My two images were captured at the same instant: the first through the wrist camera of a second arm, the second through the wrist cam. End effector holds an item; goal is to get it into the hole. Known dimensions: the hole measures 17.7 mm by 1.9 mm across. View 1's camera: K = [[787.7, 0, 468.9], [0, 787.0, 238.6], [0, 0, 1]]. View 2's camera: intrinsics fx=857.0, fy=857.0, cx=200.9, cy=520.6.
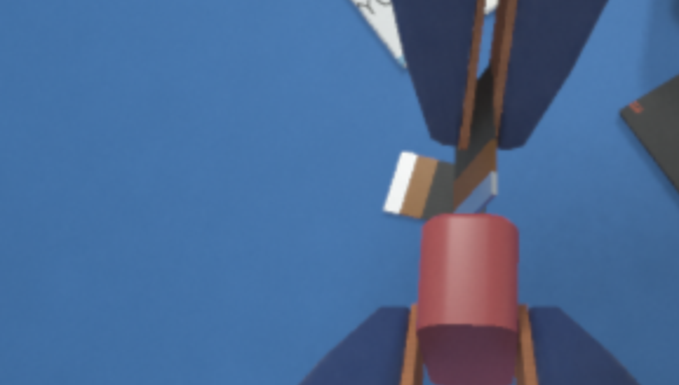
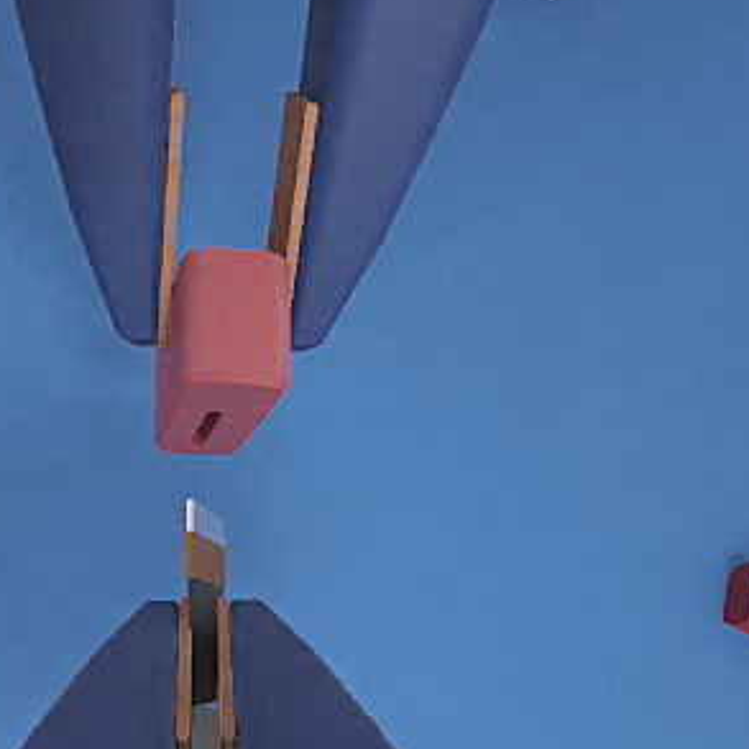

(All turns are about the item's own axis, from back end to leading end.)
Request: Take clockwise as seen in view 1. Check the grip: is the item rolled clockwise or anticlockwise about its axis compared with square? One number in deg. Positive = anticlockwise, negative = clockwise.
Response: -15
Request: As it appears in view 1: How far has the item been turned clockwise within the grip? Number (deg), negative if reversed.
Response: 15
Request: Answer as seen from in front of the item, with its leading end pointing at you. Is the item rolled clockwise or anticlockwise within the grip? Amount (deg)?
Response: 15° clockwise
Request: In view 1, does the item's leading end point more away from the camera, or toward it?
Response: Toward
